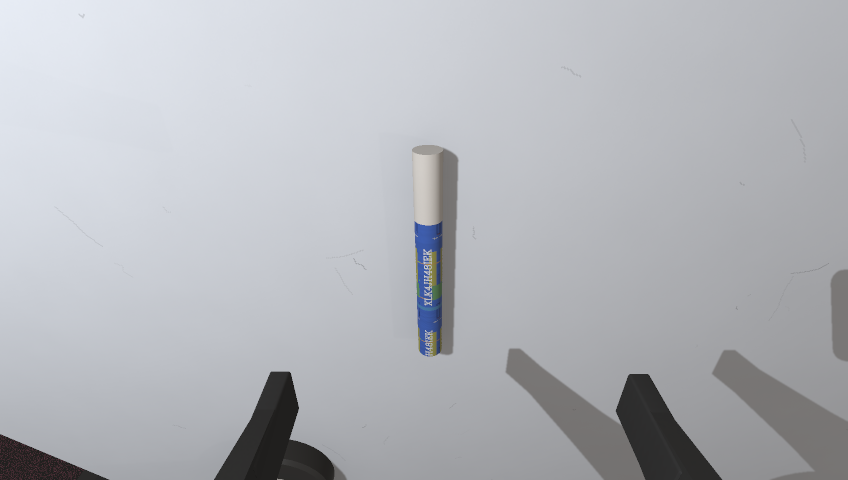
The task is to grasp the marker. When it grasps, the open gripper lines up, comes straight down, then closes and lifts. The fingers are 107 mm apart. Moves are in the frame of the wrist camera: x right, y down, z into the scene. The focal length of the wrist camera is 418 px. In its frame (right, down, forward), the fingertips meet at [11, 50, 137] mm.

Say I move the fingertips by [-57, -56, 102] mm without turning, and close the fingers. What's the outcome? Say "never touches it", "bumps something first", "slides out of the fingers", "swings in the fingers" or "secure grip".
bumps something first

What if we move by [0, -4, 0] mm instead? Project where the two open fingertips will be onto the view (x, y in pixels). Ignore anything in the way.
[295, 379] and [621, 381]

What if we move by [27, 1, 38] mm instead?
[387, 360] and [643, 361]

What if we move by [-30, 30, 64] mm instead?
[273, 404] and [494, 406]
